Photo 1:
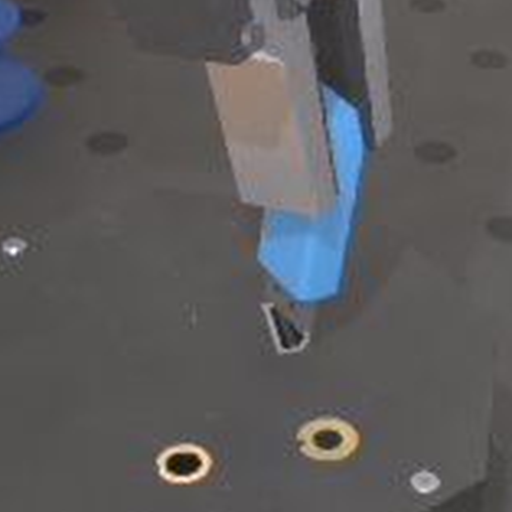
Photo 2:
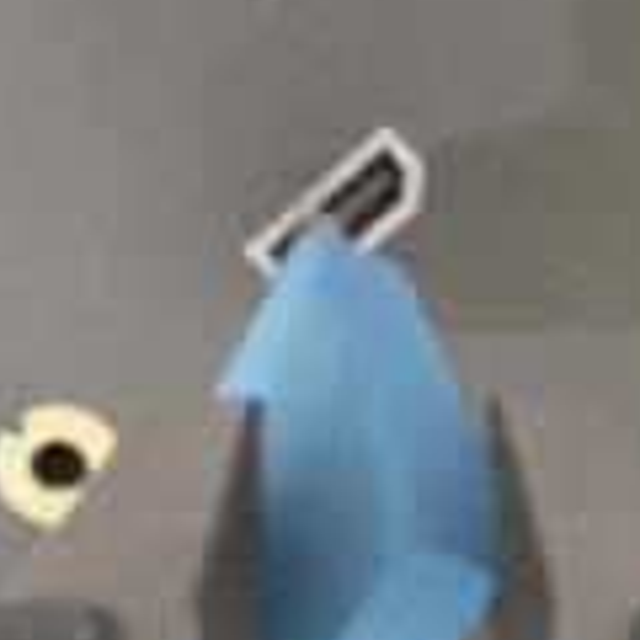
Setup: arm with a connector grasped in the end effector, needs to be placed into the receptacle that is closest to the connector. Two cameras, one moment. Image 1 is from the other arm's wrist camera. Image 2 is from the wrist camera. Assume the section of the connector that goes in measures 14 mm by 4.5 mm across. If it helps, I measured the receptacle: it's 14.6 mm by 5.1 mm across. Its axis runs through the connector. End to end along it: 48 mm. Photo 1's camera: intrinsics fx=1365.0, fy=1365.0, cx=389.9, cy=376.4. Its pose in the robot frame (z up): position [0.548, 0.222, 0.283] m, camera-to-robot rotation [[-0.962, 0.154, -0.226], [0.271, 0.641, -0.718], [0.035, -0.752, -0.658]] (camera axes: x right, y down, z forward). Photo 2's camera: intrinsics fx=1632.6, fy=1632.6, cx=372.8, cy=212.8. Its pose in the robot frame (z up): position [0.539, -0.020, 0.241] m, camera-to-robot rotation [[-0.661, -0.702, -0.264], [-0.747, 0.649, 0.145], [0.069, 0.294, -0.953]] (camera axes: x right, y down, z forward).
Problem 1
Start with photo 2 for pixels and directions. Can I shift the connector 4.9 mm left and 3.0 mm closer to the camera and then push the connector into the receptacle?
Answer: No. That move goes the wrong way. Tilt the connector's back end 5 degrees left and 7 degrees closer to the camera, pivoting on its tip. Twist it 20 degrees clockwise, as seen from its back end. Move the connector 4.9 mm right and 3.0 mm closer to the camera. Then slide it straight in.

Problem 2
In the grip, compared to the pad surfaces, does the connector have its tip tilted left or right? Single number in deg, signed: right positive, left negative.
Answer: -10
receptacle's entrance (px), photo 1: [287, 326]
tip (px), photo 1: [290, 312]
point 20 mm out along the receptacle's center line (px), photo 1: [285, 248]
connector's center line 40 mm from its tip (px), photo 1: [319, 139]
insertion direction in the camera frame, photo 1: [-0.03, 0.75, 0.66]
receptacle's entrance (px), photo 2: [343, 218]
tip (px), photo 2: [295, 287]
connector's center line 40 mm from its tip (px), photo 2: [377, 559]
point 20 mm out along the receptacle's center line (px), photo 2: [356, 294]
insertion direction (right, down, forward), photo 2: [-0.07, -0.29, 0.95]
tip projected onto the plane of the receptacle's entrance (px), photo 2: [292, 256]
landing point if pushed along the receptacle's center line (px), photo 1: [291, 343]

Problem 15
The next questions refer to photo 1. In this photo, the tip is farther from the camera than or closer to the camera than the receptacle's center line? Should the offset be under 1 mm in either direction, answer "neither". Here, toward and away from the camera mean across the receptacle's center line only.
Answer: closer

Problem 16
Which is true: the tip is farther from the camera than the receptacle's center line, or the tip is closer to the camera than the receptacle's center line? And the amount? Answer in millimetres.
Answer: closer, 5.7 mm

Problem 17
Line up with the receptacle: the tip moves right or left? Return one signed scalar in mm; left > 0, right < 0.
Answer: 0.8
